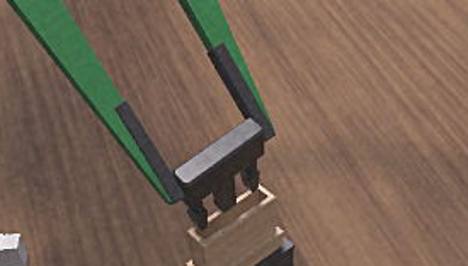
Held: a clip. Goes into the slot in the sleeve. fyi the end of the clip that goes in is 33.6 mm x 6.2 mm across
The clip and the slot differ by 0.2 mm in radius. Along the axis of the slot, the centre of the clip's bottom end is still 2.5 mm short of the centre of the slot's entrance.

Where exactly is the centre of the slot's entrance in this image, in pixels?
[232, 213]
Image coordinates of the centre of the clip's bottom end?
[225, 204]
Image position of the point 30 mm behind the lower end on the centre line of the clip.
[219, 158]
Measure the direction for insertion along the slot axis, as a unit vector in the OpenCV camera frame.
[0.07, 0.62, 0.78]
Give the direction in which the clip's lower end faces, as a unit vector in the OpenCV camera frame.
[0.07, 0.49, 0.87]
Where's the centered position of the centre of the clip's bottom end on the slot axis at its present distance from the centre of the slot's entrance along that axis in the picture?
[231, 209]
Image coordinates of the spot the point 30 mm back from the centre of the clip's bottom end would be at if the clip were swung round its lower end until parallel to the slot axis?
[219, 148]
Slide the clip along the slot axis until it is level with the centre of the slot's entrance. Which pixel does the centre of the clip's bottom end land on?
[226, 209]
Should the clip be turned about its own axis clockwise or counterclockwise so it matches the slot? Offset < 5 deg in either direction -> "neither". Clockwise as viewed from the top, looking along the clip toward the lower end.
neither
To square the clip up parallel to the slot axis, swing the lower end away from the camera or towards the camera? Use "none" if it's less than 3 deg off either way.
Towards
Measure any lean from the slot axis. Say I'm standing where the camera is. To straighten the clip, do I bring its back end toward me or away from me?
Away
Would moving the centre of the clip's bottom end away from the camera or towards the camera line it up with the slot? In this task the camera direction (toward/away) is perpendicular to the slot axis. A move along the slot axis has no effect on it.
Towards
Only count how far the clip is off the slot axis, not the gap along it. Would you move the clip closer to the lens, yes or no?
Yes
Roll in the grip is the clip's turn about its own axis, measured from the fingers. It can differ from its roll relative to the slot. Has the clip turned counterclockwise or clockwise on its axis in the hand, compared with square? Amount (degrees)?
0 deg
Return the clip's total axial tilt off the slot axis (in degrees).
9 deg
